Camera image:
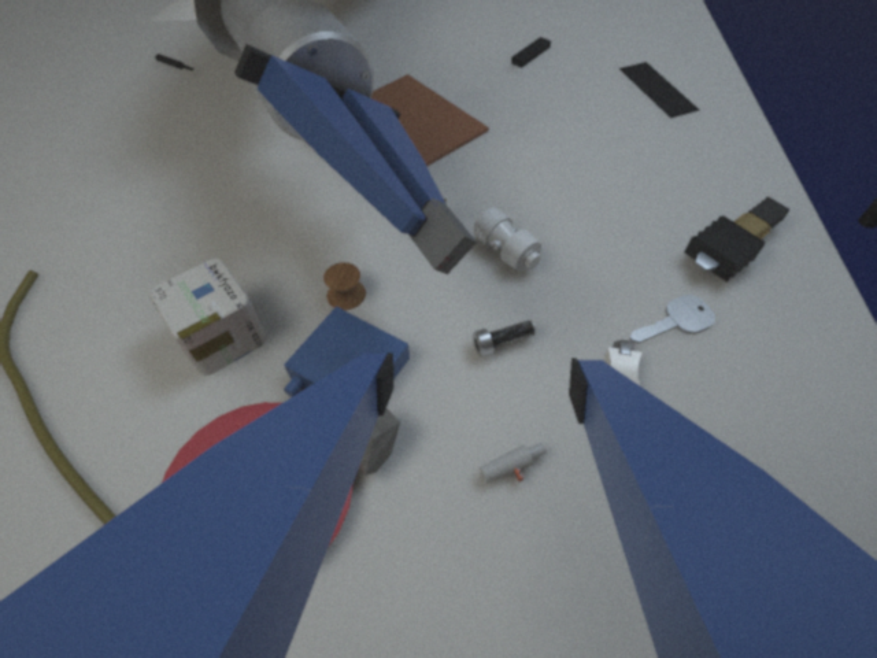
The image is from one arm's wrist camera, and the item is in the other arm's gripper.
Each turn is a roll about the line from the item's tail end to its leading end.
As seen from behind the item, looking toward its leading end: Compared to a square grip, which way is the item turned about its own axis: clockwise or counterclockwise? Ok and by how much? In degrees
counterclockwise, 9°
